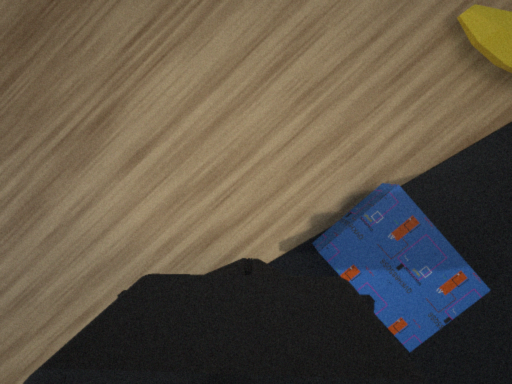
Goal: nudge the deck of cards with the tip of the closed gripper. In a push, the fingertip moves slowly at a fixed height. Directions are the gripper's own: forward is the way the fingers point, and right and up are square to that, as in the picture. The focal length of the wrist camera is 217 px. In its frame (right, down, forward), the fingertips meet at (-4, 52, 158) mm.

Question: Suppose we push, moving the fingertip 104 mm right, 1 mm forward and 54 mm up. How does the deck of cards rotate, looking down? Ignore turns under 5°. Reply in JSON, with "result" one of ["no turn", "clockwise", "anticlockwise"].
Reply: {"result": "clockwise"}

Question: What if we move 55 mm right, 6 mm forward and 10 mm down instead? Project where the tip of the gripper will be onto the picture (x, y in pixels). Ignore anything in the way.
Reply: (322, 273)

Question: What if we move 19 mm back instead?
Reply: (248, 276)
